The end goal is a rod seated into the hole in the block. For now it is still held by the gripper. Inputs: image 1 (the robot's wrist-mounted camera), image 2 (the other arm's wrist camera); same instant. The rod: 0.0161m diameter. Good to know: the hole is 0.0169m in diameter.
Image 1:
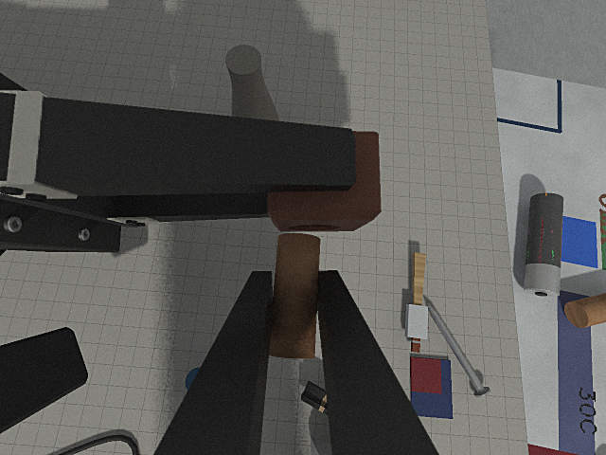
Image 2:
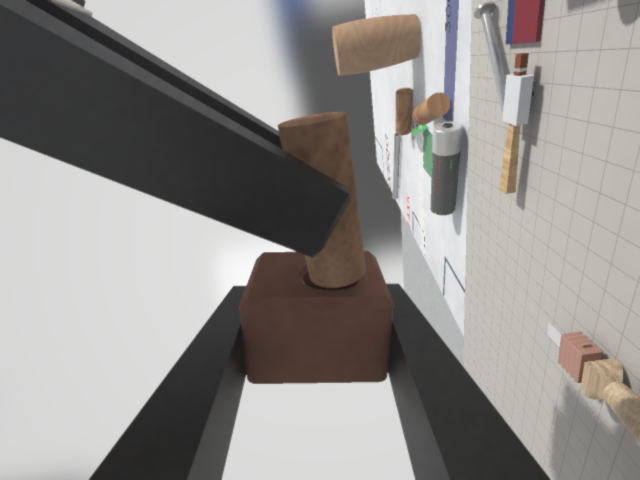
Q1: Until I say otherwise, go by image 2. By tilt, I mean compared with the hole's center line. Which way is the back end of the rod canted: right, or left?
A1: It's canted left.
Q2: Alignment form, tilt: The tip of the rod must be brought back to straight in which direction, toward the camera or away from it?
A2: The tip must be brought back 5° toward the camera.
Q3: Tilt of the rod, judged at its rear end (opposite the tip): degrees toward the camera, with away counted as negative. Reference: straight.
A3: 5°
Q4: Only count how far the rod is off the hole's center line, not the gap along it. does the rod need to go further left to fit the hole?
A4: yes
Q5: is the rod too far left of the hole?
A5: no
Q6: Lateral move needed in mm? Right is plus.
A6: -2 mm
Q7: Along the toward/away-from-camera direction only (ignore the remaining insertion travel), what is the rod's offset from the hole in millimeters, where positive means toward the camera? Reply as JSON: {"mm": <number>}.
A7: {"mm": 5}
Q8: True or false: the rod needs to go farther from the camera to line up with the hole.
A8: True
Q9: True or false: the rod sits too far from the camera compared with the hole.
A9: False
